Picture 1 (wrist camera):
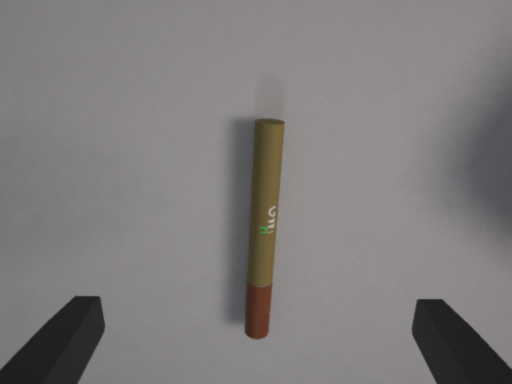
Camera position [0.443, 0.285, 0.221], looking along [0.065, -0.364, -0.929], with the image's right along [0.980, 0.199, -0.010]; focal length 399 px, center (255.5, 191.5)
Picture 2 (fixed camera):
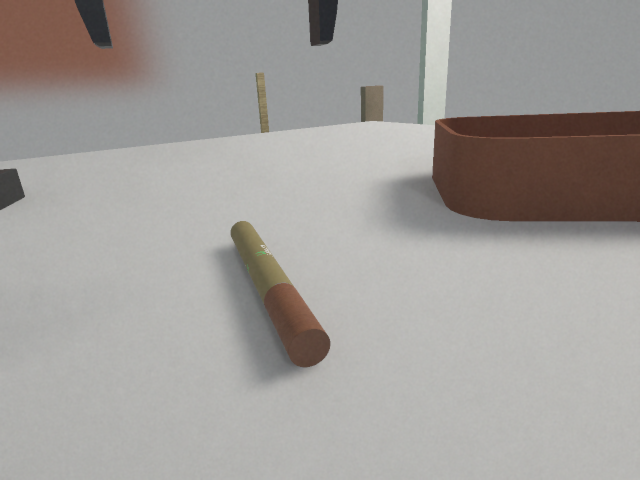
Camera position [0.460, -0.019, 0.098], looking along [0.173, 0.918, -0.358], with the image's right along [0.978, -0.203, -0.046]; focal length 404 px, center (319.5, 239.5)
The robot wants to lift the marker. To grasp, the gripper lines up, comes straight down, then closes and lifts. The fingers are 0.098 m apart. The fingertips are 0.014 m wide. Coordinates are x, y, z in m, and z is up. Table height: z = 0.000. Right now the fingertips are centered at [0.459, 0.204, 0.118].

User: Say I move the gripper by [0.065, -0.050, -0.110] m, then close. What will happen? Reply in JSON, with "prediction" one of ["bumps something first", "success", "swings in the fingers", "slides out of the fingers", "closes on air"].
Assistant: {"prediction": "bumps something first"}

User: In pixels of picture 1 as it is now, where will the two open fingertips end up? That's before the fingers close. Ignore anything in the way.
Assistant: [266, 279] and [423, 280]

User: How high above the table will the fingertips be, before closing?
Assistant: 0.007 m
